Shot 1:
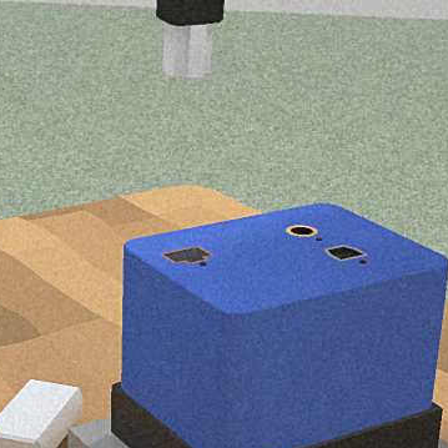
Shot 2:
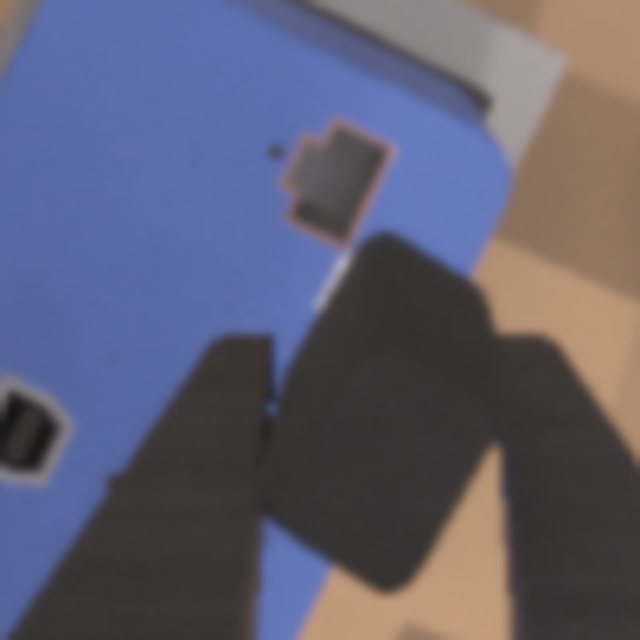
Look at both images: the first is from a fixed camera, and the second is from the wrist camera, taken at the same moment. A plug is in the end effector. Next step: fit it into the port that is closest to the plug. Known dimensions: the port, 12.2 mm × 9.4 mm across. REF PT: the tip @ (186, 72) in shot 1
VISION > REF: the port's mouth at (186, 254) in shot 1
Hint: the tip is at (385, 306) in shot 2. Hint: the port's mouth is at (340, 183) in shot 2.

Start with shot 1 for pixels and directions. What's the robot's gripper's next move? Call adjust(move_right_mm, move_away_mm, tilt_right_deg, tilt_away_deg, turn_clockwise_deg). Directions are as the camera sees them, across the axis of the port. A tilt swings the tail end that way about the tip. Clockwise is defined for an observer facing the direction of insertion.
adjust(2.0, -3.2, -1, 2, -4)
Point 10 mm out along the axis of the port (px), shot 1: (187, 222)
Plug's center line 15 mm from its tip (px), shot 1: (189, 19)
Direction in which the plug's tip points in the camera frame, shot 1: [-0.03, 0.90, 0.44]
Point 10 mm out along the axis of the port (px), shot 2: (341, 198)
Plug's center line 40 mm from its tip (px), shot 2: (386, 438)
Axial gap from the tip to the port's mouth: 53.4 mm
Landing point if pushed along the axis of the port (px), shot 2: (368, 198)
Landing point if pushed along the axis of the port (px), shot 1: (180, 250)
